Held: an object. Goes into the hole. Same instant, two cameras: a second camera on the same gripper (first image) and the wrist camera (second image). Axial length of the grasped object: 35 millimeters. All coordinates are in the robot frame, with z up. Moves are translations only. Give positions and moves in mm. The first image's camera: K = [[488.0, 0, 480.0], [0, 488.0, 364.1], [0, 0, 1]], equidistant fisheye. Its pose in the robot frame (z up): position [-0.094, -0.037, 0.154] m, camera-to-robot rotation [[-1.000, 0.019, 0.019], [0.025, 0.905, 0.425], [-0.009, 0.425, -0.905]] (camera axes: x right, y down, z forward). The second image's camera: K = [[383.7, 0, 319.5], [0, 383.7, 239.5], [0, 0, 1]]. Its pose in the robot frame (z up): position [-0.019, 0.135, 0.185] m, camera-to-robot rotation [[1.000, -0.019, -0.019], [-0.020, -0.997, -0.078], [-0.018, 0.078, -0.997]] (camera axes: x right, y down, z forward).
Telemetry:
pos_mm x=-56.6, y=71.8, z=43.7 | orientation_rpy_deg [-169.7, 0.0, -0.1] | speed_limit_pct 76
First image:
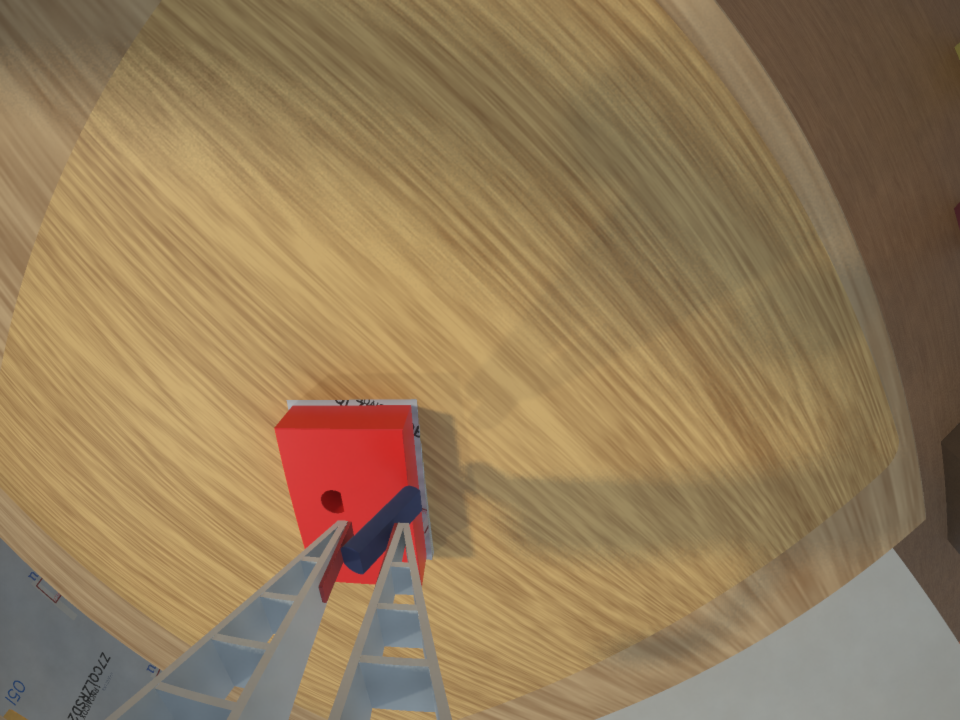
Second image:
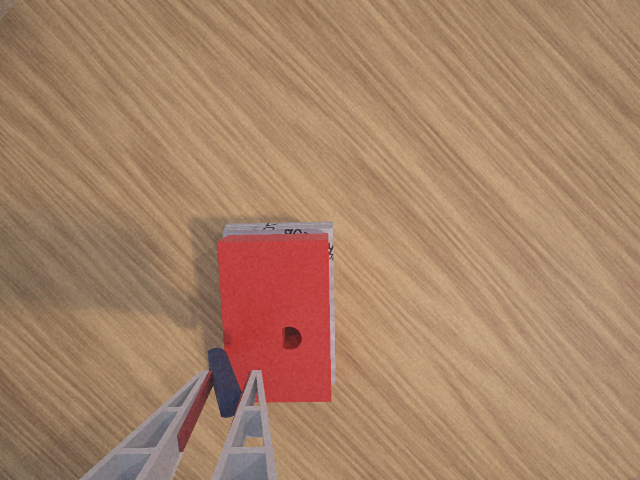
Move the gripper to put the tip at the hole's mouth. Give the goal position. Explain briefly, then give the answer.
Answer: Now at x=-56.6, y=71.8, z=43.7
Move by x=31.2, y=7.0, z=-4.8
x: -56.6 + 31.2 = -25.4
y: 71.8 + 7.0 = 78.8
z: 43.7 - 4.8 = 38.9
=> x=-25.4, y=78.8, z=38.9

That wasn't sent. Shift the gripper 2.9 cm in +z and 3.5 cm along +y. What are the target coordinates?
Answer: x=-56.6, y=106.8, z=72.7
